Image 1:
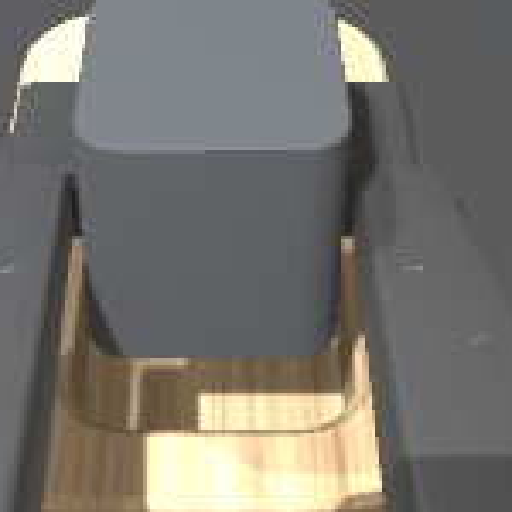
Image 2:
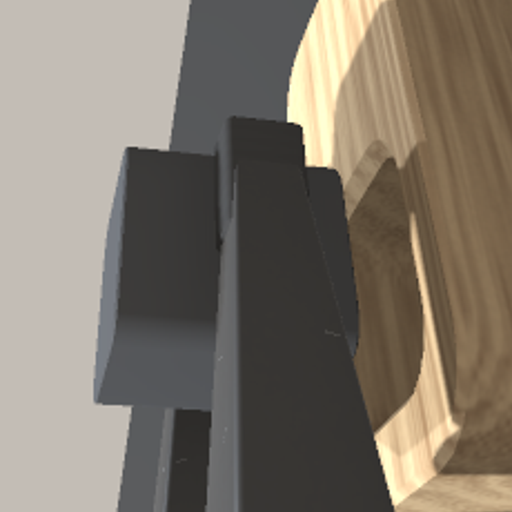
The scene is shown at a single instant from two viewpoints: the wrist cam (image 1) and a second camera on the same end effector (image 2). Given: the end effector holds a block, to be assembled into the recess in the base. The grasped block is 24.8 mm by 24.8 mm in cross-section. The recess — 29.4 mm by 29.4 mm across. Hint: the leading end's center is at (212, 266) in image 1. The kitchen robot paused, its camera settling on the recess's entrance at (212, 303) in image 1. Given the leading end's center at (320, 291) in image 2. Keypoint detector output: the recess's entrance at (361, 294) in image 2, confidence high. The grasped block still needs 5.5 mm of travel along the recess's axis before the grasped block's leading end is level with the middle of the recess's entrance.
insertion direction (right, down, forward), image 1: [0.01, 0.84, 0.54]
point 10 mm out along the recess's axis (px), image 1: (212, 235)
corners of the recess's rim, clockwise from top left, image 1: (86, 208), (337, 208), (362, 417), (62, 417)
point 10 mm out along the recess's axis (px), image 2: (286, 288)
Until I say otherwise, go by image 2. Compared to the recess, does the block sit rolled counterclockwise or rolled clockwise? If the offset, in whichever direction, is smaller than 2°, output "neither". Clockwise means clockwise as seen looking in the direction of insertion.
neither
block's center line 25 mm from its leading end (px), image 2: (124, 275)
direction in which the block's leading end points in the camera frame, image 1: [0.00, 0.84, 0.54]
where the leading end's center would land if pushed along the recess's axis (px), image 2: (361, 294)
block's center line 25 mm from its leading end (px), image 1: (212, 77)
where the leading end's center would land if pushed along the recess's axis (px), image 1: (212, 303)
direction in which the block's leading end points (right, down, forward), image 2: [0.98, 0.13, 0.16]
